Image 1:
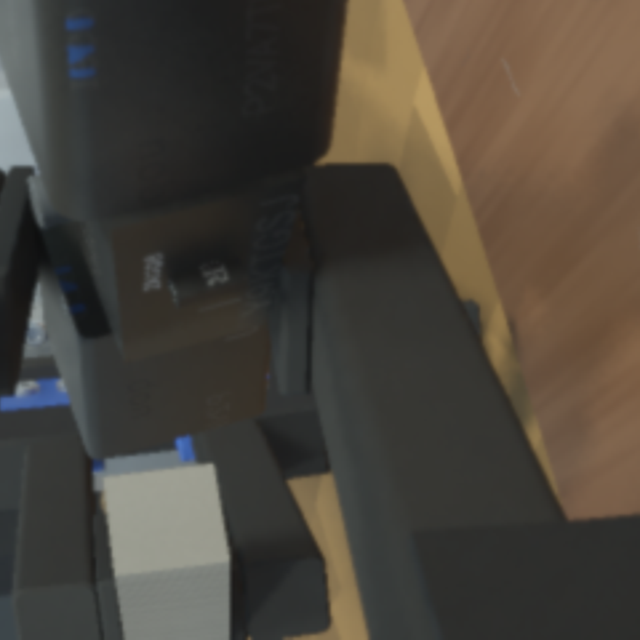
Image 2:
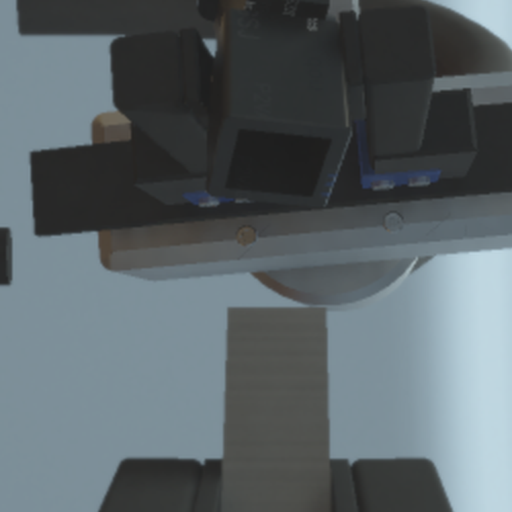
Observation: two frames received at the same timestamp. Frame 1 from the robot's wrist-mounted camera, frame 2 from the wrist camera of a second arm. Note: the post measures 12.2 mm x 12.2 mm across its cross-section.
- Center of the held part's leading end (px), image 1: (152, 365)
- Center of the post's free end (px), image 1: (165, 518)
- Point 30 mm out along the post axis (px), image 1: (154, 376)
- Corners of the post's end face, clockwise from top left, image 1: (103, 477), (213, 463), (229, 561), (114, 575)
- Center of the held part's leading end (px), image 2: (277, 164)
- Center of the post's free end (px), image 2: (277, 333)
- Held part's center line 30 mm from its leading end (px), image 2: (272, 17)
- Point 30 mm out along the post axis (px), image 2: (278, 155)
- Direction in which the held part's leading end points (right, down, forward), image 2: [0.03, 0.82, -0.57]
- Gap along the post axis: 24.1 mm
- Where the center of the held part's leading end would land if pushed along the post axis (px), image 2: (276, 312)
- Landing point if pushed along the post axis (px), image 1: (160, 479)
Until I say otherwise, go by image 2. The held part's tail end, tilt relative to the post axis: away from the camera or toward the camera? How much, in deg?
0°
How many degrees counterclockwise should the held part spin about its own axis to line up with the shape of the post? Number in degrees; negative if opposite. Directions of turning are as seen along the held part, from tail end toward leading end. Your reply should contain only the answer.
-11
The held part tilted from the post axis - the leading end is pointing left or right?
Right
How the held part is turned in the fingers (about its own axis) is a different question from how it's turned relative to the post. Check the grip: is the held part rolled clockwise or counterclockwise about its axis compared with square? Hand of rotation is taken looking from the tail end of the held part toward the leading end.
Counterclockwise
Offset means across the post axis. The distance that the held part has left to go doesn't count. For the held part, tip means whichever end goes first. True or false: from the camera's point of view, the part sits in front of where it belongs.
True
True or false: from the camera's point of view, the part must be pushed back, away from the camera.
True
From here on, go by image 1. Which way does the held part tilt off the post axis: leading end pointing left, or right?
Left
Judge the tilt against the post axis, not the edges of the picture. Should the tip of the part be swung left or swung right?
It should be swung right.
